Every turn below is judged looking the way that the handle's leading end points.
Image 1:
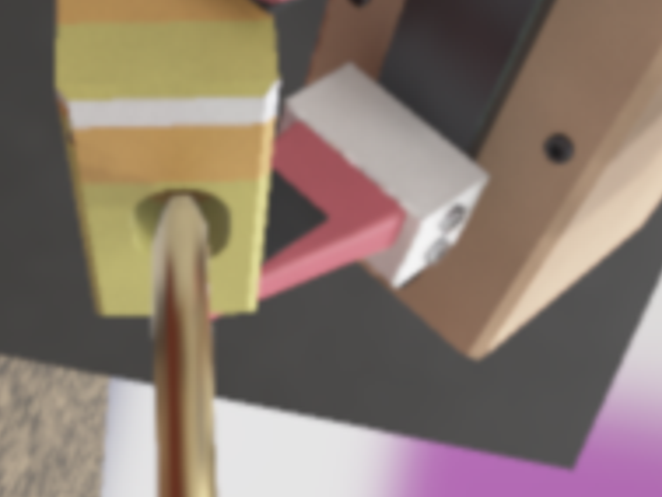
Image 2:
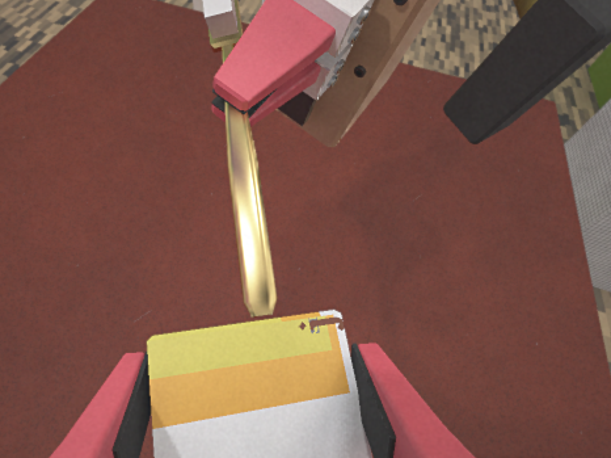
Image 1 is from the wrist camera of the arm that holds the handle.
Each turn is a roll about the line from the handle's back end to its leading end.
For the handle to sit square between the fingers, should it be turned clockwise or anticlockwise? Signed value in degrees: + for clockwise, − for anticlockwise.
-18

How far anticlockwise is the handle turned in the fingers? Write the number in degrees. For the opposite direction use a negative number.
-18
